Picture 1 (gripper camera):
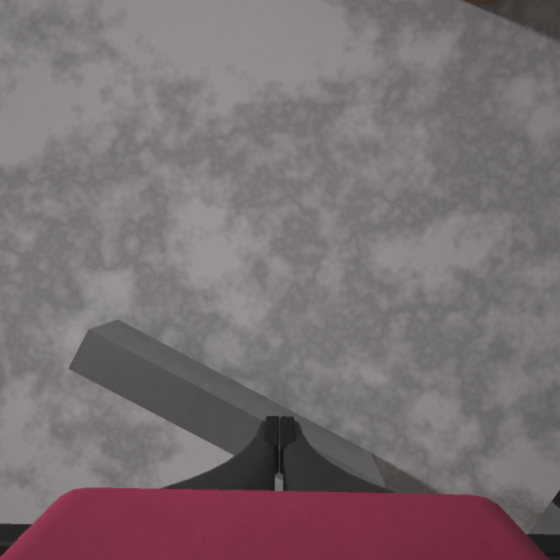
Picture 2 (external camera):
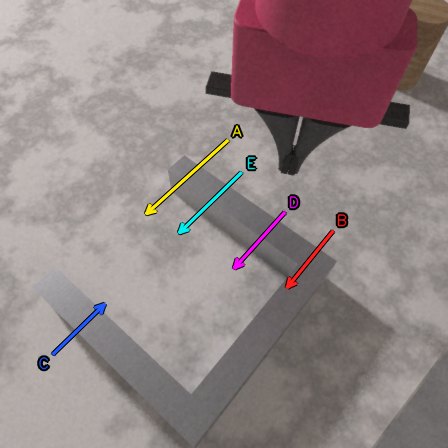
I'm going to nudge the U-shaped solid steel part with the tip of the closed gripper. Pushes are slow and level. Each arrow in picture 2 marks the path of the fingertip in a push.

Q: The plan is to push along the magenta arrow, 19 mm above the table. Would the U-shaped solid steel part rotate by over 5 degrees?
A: No.

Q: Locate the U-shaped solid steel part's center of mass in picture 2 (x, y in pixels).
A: (207, 297)
